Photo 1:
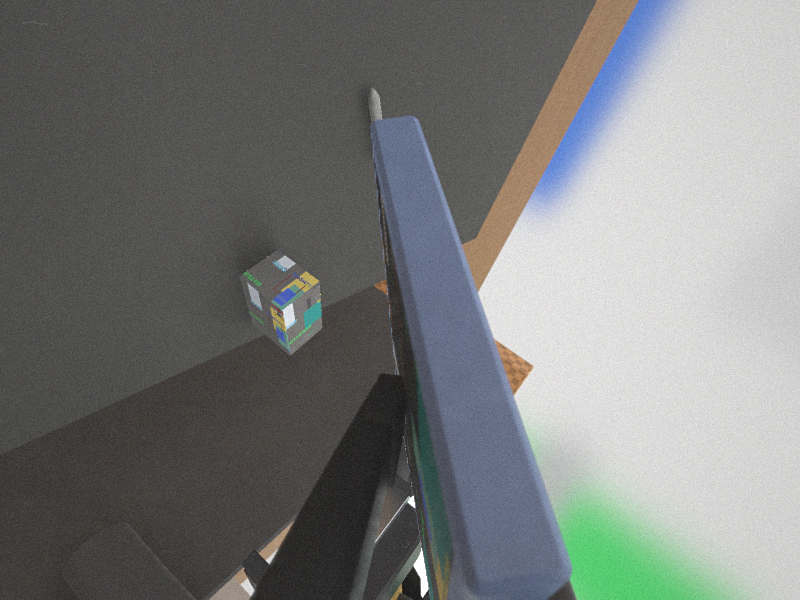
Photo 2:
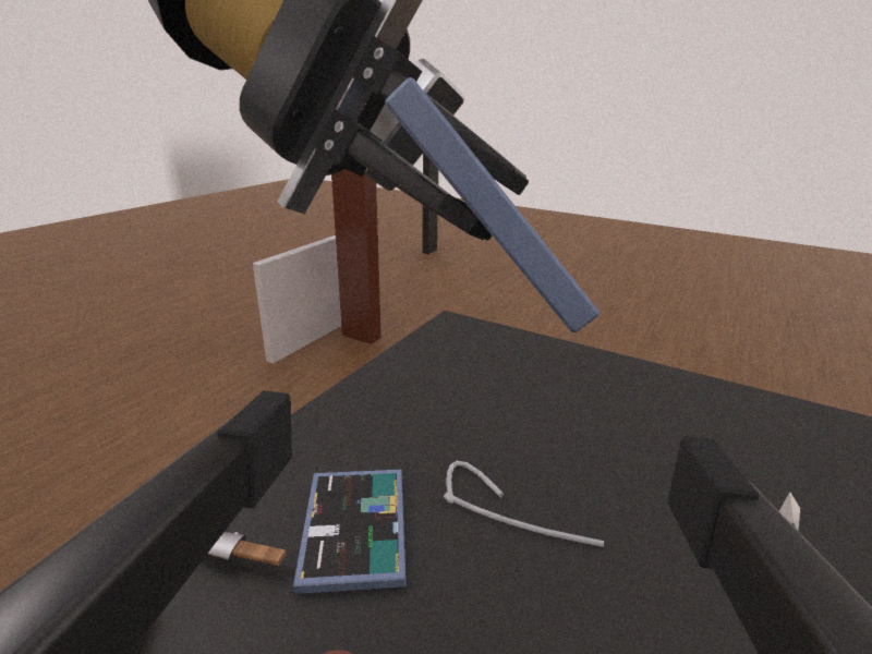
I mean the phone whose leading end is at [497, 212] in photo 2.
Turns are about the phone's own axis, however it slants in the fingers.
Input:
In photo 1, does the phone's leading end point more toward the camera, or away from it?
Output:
away
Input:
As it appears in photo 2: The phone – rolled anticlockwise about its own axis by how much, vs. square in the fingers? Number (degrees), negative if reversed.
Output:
-16
